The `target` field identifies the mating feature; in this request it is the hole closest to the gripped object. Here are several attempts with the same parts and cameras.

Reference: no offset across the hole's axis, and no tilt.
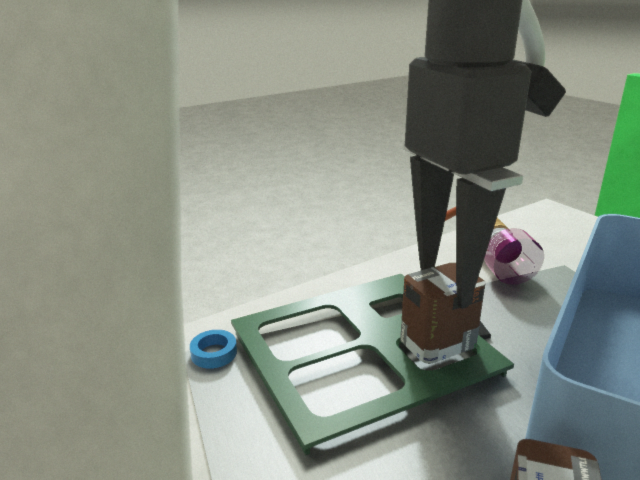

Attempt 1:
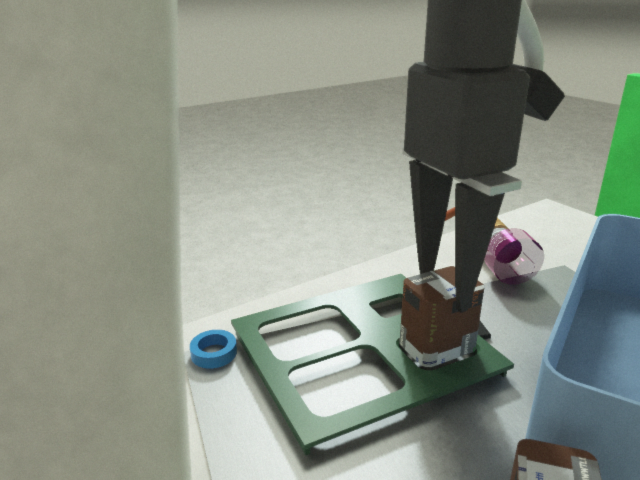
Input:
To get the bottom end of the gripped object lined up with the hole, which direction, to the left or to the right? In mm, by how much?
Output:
Right, 0.4 mm

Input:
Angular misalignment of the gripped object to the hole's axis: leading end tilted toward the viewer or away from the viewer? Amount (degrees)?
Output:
0°
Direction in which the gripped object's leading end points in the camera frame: [0.01, 0.90, 0.44]

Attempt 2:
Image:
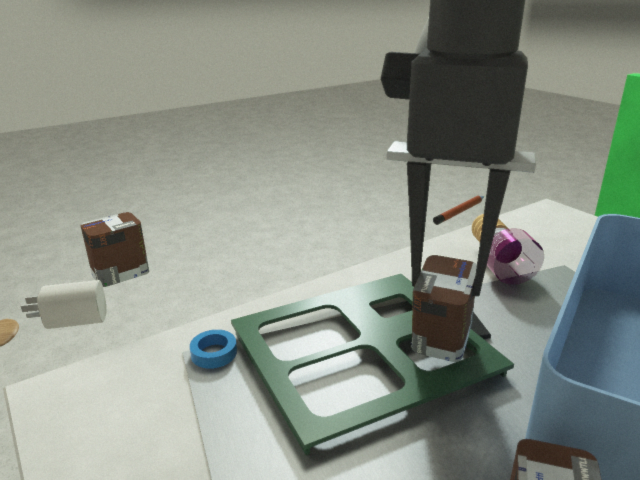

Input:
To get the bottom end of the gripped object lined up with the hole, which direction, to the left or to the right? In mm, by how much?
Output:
Left, 2.7 mm

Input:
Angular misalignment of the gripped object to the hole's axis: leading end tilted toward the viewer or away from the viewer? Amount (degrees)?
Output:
Away, 10°
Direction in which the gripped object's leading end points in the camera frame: [0.08, 0.81, 0.58]

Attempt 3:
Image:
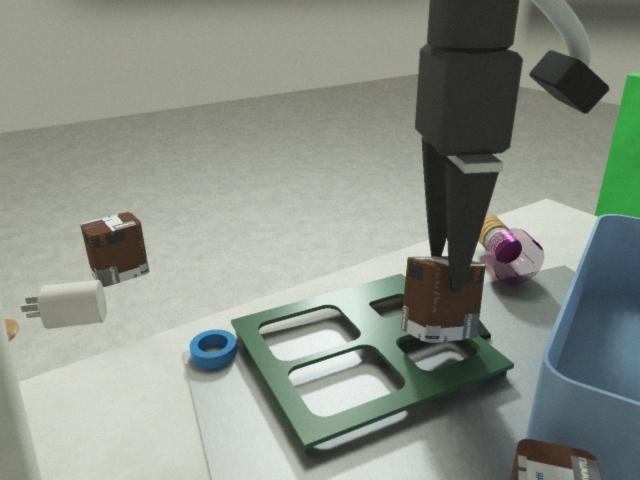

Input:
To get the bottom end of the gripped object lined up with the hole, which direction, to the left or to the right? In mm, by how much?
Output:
Right, 0.2 mm

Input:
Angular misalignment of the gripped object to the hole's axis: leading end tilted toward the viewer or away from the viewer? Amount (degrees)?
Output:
Toward, 19°
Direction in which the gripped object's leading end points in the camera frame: [-0.07, 0.99, 0.14]

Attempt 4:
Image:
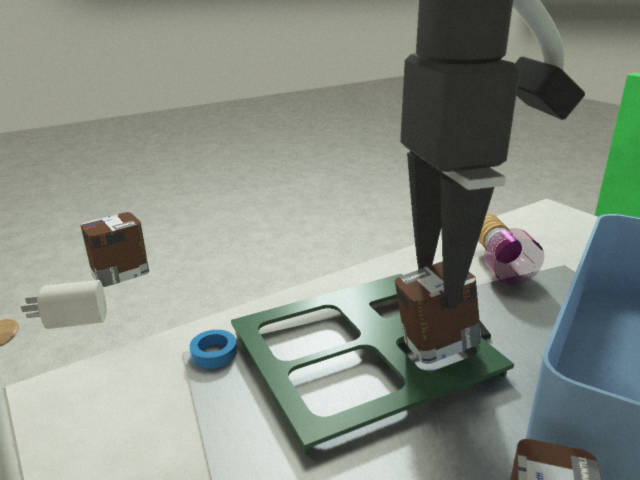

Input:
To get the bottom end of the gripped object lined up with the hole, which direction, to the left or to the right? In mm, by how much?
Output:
Left, 2.9 mm

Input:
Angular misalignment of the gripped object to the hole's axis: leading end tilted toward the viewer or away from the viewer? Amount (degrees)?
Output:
Away, 4°
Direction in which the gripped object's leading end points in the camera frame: [0.20, 0.87, 0.45]

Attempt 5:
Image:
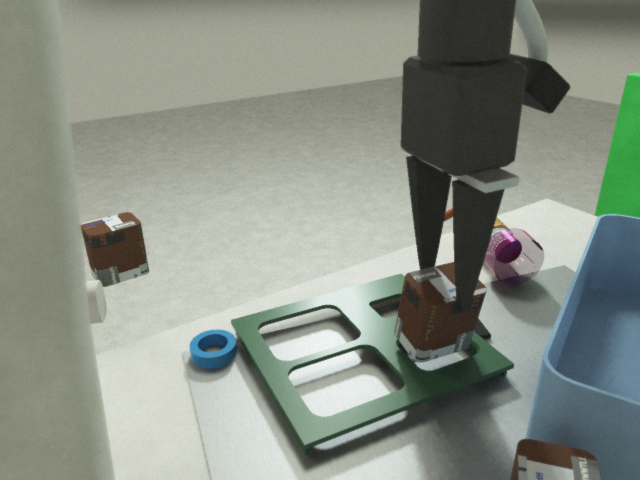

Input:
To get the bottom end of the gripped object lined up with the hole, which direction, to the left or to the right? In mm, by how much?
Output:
Right, 5.1 mm

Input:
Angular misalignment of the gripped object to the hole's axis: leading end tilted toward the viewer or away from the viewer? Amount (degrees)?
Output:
Away, 7°
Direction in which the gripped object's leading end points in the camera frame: [-0.06, 0.82, 0.57]

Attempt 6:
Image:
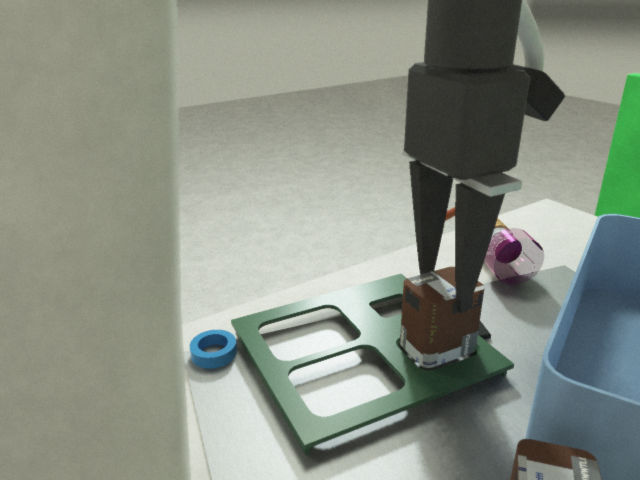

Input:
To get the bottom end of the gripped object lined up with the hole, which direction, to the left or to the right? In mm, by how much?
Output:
Right, 0.2 mm

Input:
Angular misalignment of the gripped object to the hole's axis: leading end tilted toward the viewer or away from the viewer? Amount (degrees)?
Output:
0°
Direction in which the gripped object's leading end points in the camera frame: [0.01, 0.89, 0.45]

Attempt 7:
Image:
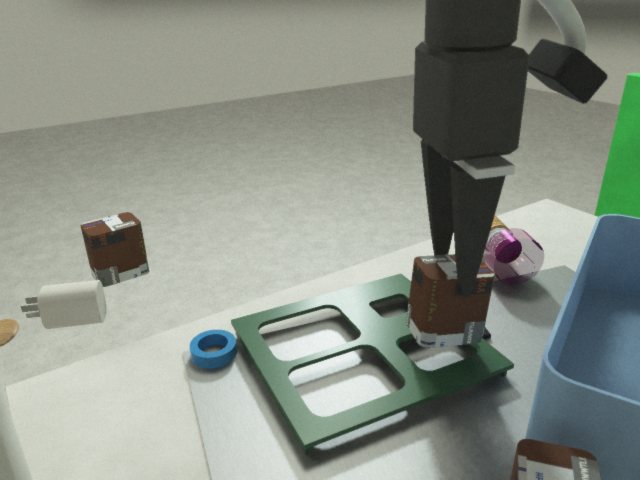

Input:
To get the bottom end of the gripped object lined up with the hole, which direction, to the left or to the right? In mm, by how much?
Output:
Left, 3.0 mm

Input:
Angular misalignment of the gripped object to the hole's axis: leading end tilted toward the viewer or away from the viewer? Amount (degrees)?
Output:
Toward, 3°
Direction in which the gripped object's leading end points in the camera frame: [-0.04, 0.91, 0.41]
